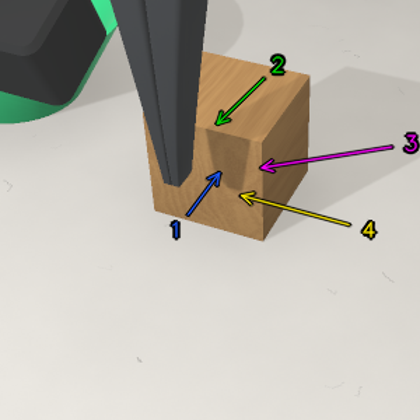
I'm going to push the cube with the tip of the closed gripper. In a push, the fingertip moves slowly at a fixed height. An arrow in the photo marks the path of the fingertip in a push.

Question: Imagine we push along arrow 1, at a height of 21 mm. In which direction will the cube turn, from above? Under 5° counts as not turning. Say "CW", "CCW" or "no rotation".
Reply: no rotation
